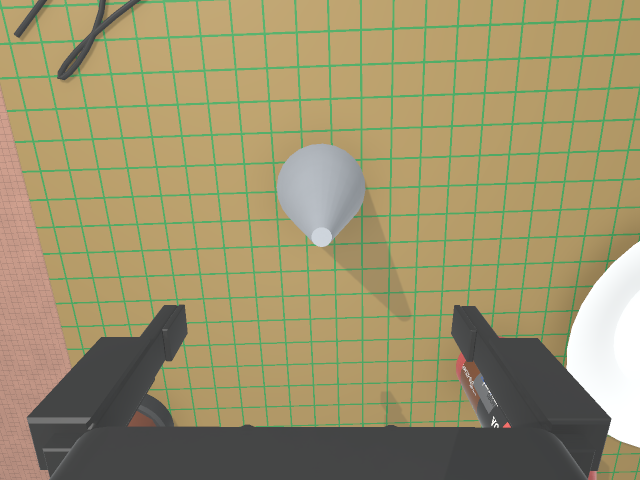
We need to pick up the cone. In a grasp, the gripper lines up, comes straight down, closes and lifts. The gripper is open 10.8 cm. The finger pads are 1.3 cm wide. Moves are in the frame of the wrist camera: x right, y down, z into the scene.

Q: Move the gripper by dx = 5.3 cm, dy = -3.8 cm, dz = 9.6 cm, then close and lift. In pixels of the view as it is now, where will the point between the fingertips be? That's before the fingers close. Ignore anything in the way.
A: (403, 230)

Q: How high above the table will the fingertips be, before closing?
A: 11.9 cm

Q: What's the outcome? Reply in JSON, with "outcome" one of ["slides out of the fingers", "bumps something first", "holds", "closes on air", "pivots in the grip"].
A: {"outcome": "bumps something first"}
